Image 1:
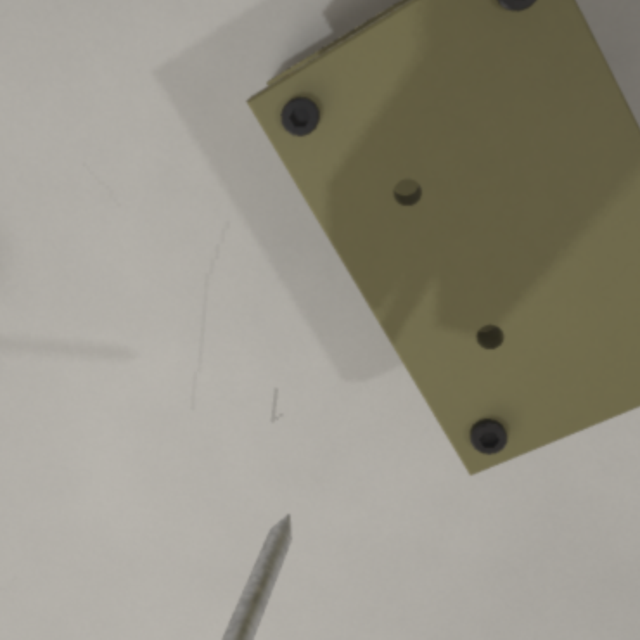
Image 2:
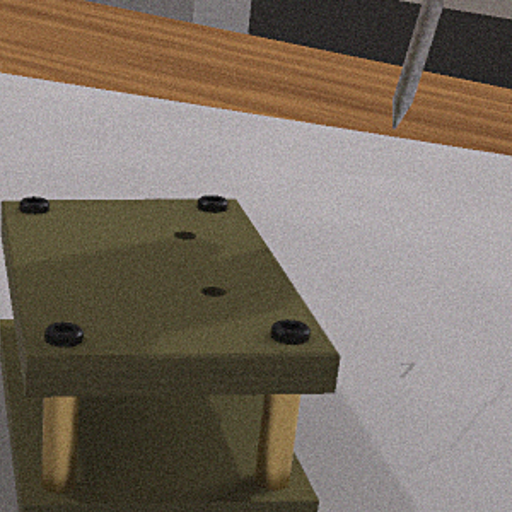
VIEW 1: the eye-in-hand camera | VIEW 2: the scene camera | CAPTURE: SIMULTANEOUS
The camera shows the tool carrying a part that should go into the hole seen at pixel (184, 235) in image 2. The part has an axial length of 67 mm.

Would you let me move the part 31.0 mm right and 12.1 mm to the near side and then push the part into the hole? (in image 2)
No. That move goes the wrong way. Swing the part's back end 8 degrees left and 4 degrees to the far side, pivoting on its leading end. Move the part 31.0 mm left and 12.1 mm to the near side. Then push it straight in.
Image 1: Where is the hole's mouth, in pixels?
x=490, y=337
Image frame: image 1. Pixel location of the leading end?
x=288, y=515
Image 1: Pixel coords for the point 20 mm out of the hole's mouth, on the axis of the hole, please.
x=516, y=409
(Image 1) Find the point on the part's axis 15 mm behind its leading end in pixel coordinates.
x=257, y=591
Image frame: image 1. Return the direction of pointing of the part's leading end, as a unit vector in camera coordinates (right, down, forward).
[0.30, -0.24, 0.92]
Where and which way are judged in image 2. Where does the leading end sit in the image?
x=394, y=128
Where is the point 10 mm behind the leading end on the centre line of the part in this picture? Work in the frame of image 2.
x=412, y=68
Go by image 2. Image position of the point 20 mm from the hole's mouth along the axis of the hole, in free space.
x=194, y=115
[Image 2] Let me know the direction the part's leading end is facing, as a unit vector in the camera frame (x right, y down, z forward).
[-0.11, 0.83, 0.55]
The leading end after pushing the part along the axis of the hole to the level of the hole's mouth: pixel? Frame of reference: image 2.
x=378, y=227
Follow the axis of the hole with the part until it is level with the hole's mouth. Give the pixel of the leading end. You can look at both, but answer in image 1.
x=299, y=445
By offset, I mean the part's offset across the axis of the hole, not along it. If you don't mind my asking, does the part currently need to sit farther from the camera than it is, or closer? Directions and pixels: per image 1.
closer
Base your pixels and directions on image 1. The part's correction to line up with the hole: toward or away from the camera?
Toward
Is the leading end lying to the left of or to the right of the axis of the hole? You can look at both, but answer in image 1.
left
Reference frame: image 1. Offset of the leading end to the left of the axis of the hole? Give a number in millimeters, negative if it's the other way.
28.6
